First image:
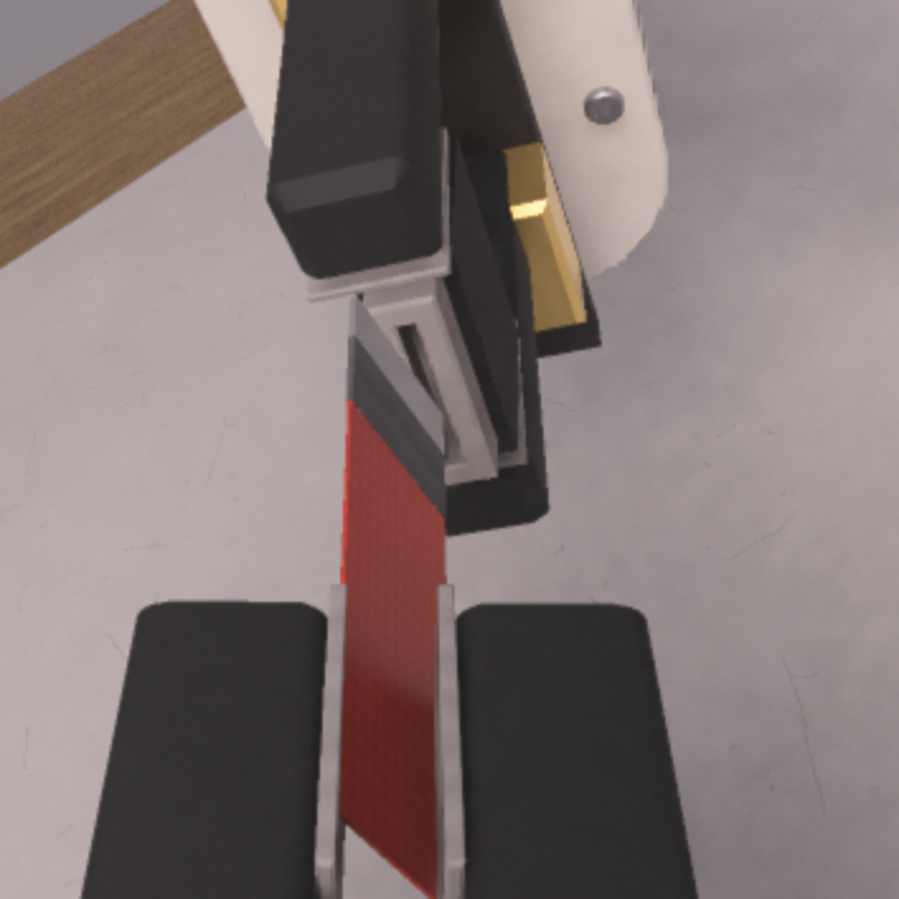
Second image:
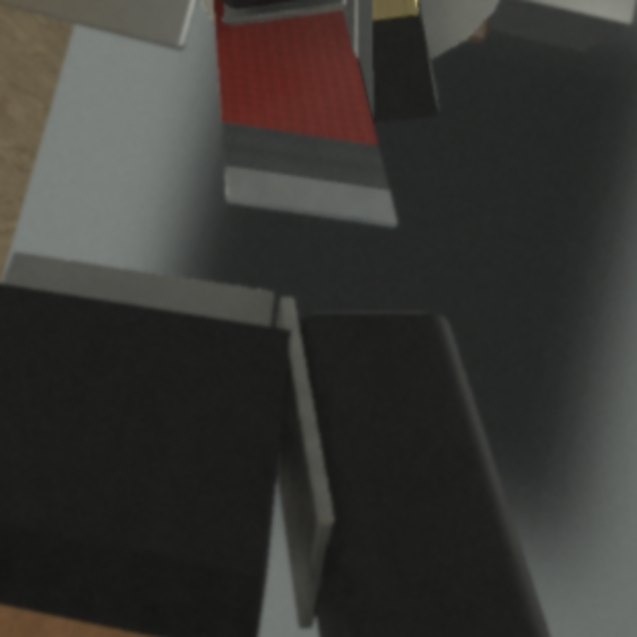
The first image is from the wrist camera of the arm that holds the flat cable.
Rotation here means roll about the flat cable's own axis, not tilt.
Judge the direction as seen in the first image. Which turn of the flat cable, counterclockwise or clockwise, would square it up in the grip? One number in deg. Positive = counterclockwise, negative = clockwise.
-27
